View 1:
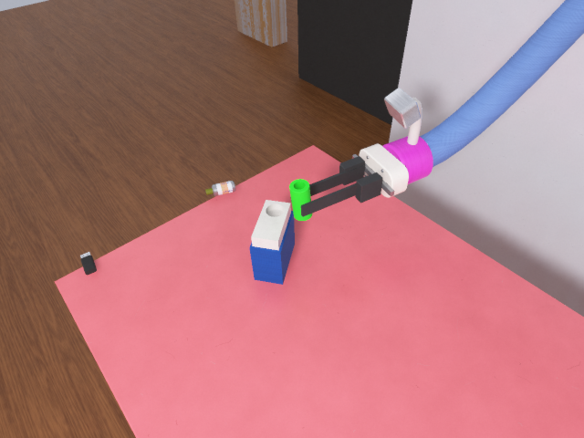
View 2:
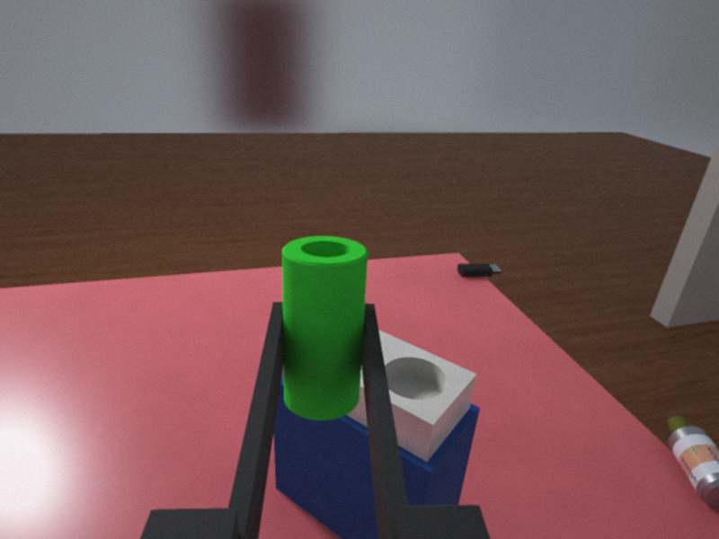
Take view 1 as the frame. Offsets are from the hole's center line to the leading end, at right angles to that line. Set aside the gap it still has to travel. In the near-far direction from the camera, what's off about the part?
It's too near the camera.
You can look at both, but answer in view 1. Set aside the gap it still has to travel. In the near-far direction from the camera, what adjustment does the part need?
Move it farther from the camera.
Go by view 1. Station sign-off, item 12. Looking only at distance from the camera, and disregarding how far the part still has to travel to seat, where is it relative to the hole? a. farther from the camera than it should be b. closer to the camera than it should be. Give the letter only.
b
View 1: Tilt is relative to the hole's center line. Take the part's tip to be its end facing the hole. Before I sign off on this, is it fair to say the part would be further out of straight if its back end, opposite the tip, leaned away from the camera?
No
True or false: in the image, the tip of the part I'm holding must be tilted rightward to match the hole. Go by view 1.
False
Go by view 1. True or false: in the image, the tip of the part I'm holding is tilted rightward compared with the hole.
True
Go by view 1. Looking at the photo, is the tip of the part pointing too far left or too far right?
It's pointing too far right.
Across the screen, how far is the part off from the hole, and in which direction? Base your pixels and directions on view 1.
38.0 mm to the right
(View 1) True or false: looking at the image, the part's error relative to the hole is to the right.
True
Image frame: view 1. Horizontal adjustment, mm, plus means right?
-38.0 mm
